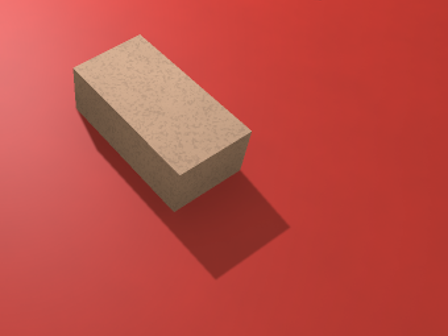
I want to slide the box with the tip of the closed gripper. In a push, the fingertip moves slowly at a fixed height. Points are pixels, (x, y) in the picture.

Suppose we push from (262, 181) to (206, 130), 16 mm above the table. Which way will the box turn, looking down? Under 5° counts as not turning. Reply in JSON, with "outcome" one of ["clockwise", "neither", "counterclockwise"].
{"outcome": "counterclockwise"}
